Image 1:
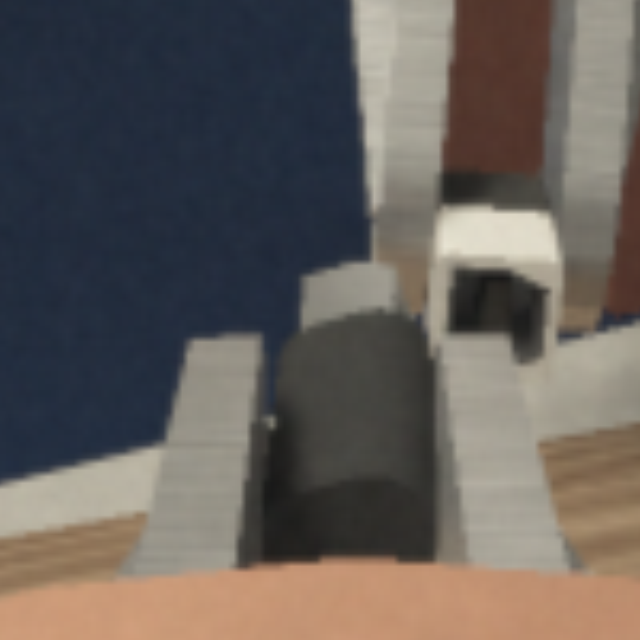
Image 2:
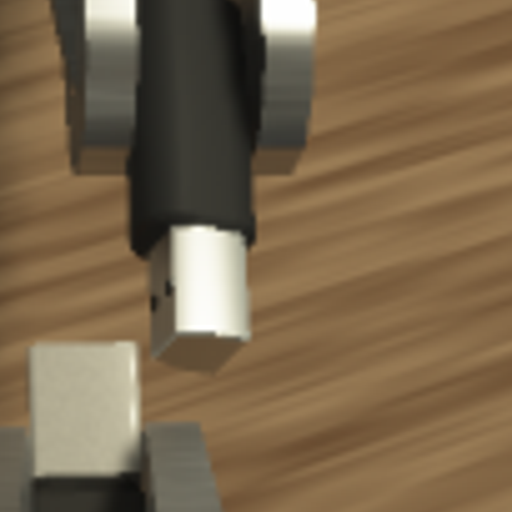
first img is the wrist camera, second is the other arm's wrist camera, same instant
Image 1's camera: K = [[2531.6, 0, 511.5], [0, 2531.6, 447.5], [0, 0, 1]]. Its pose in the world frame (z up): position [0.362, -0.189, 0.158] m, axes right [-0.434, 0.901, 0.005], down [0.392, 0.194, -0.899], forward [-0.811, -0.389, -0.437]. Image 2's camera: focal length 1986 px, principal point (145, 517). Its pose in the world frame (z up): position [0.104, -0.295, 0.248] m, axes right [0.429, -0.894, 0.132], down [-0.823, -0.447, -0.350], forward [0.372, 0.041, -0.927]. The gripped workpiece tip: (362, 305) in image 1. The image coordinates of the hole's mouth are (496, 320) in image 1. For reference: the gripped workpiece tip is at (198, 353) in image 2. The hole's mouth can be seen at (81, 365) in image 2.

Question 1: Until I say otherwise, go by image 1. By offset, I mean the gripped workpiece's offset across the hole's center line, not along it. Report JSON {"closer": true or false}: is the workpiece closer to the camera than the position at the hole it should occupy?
{"closer": true}
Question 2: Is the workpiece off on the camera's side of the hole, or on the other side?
the camera's side
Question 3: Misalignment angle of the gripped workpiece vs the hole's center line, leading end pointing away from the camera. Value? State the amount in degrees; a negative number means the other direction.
-5
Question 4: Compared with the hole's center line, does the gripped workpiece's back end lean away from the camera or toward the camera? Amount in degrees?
5° away
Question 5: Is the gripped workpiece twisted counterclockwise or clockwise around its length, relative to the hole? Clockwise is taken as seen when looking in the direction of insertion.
counterclockwise
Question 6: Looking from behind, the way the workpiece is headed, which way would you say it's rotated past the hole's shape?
Counterclockwise.
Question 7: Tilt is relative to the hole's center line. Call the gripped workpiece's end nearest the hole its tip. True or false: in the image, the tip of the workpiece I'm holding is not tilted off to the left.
True
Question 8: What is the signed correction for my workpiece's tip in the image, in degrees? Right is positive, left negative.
-2°
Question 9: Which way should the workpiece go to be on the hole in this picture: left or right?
right
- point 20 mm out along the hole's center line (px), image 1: (509, 409)
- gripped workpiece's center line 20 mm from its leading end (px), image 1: (355, 415)
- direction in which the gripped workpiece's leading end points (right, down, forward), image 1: [-0.03, -0.47, 0.88]
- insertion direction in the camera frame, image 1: [-0.06, -0.39, 0.92]
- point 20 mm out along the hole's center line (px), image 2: (73, 179)
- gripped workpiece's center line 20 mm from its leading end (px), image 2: (189, 176)
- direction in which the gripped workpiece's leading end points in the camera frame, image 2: [0.03, 0.92, -0.39]
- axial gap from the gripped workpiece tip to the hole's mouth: 0.6 mm
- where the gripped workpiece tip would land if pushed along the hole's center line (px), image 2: (198, 359)
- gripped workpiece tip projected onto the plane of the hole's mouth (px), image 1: (362, 302)
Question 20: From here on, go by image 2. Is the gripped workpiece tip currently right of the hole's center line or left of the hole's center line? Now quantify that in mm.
11.4 mm right
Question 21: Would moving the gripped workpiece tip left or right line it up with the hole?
left
